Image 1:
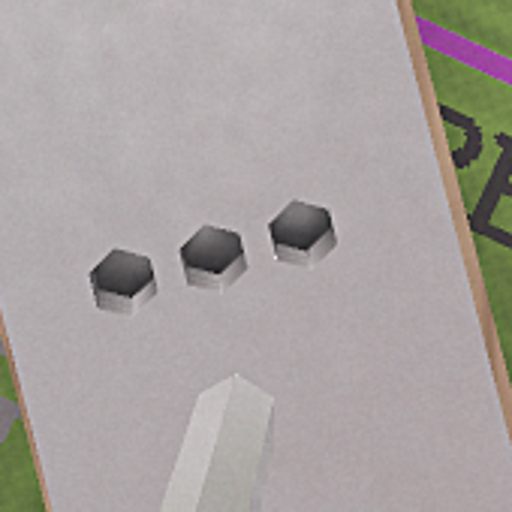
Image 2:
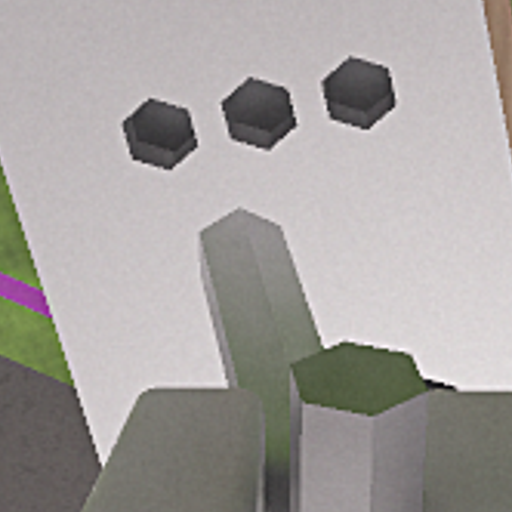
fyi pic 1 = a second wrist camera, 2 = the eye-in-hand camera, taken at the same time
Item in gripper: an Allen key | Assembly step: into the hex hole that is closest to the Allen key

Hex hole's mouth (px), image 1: (213, 259)
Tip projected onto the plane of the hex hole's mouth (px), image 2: (257, 107)
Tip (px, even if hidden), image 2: (239, 247)
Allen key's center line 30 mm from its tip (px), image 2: (298, 444)
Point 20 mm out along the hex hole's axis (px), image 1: (224, 335)
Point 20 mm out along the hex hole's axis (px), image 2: (250, 186)

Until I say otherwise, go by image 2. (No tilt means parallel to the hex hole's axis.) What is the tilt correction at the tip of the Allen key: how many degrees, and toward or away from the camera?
2° away from the camera
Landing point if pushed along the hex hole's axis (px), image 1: (215, 265)
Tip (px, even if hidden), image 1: (237, 415)
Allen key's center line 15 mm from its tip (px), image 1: (216, 491)
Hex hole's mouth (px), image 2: (259, 114)

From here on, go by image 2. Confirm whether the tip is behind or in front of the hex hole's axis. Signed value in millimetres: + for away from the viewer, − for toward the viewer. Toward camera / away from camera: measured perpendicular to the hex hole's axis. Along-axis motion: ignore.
-0.7

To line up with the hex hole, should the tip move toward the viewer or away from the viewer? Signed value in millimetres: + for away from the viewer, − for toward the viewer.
0.7

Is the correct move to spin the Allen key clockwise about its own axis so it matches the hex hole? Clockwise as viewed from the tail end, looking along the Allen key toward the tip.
No

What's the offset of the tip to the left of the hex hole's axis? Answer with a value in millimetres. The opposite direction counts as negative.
0.3

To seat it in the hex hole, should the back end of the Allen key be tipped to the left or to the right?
left

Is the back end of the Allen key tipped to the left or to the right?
right

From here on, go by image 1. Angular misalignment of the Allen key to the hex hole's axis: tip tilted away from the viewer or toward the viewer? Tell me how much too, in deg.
Away, 5 deg

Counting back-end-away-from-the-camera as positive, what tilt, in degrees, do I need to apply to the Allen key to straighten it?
5 degrees
